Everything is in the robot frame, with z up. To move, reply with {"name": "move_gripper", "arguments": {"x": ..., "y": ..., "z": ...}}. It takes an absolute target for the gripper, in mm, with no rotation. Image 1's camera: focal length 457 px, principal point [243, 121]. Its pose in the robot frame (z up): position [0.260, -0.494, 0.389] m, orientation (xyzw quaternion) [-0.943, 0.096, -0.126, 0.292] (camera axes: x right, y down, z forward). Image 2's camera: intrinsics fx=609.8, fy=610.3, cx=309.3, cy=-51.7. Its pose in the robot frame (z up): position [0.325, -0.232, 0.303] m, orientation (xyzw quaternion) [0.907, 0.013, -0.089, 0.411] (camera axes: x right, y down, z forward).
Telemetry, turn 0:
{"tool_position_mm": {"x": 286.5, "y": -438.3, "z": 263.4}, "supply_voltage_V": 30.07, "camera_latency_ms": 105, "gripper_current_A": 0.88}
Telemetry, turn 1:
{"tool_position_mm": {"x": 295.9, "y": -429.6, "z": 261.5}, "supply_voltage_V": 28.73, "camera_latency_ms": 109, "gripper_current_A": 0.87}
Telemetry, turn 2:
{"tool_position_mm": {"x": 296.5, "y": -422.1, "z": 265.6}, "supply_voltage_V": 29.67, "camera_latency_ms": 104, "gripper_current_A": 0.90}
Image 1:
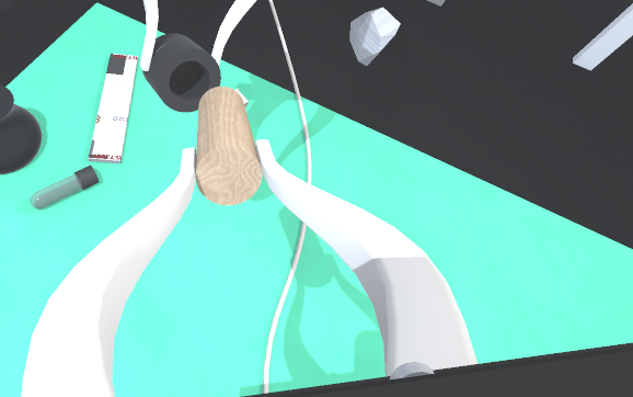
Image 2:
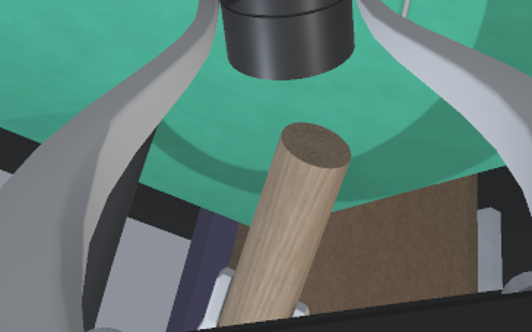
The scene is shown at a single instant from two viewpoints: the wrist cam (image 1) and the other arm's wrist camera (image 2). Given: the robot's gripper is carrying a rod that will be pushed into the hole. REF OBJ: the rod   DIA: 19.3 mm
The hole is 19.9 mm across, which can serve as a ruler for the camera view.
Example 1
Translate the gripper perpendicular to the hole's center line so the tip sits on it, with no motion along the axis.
{"name": "move_gripper", "arguments": {"x": 292.9, "y": -421.4, "z": 267.8}}

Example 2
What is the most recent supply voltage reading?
29.67 V

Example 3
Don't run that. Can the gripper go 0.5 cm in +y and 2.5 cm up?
{"name": "move_gripper", "arguments": {"x": 296.5, "y": -417.1, "z": 290.6}}

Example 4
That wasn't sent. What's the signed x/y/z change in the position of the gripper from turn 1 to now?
{"x": 0.6, "y": 7.5, "z": 4.1}
